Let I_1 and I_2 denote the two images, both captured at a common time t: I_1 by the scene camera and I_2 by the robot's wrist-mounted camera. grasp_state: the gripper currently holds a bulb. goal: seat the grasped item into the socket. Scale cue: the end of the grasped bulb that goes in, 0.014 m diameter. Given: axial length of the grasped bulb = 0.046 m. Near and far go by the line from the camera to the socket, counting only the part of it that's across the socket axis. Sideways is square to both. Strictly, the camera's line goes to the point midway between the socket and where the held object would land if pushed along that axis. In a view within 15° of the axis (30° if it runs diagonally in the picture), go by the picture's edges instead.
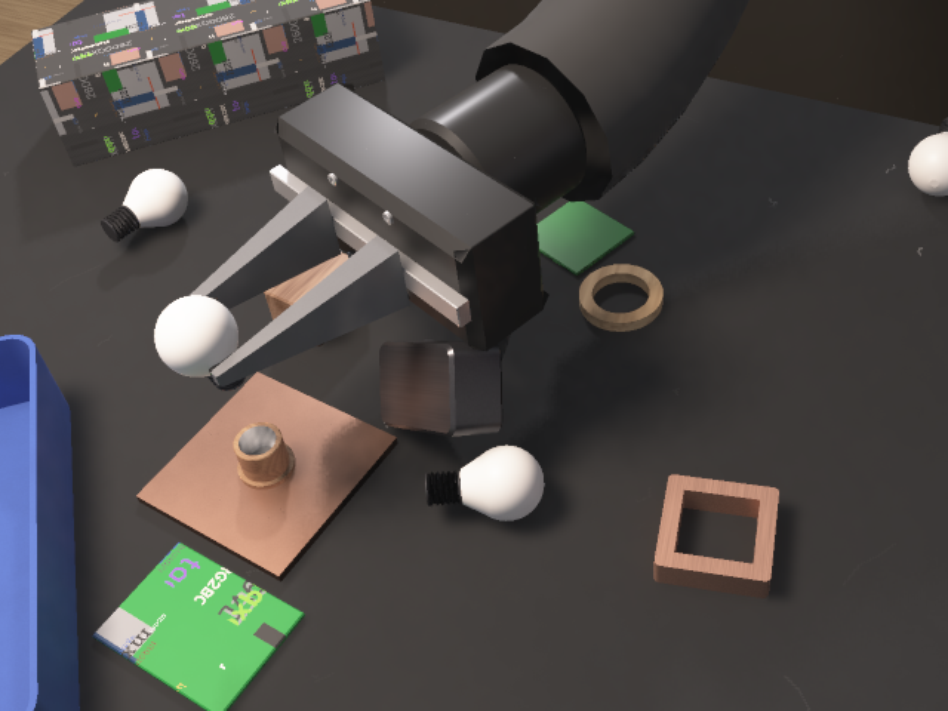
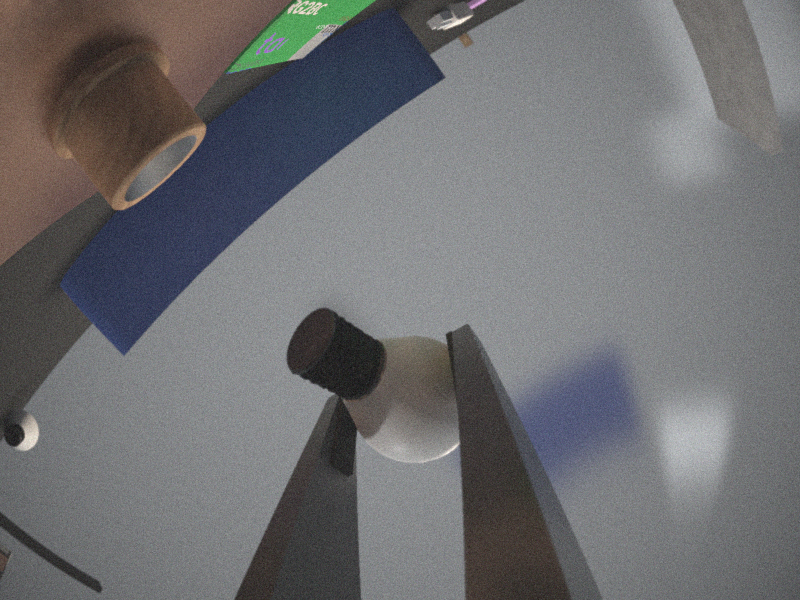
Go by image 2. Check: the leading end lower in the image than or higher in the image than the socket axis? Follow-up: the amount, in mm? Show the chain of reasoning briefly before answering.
Leading end at [307, 338], socket at [160, 168]
Gap along the axis ≈ 39.4 mm
Pushed straight in, it lands at [158, 172]
Its miss has a component of 4.2 px down in the image
Scale that way ≈ 6.13 px/mm
Offset = 4.2 / 6.13 = 0.7 mm
So: Lower, 0.7 mm

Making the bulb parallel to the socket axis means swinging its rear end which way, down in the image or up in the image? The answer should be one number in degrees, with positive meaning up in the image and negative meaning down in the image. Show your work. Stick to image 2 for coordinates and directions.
Leading end at [307, 338]
30 mm back along its center line: [410, 397]
If it were straight, that would be at [401, 428]
The difference has a component of 29.2 px up in the image
At about 4.44 px/mm, that's 29.2 / 4.44 = 6.6 mm
Its rear end leans asin(6.6 / 30) = 13° that way, so its leading end points down in the image
So: -13

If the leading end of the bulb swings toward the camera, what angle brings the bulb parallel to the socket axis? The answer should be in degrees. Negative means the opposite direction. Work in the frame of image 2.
-8
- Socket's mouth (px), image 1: [257, 440]
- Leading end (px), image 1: [230, 376]
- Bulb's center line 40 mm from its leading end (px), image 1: [186, 324]
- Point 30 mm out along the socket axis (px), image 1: [238, 392]
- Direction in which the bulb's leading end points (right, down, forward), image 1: [0.20, 0.47, 0.86]
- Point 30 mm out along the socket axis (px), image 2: [275, 300]
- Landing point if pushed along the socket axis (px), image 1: [255, 439]
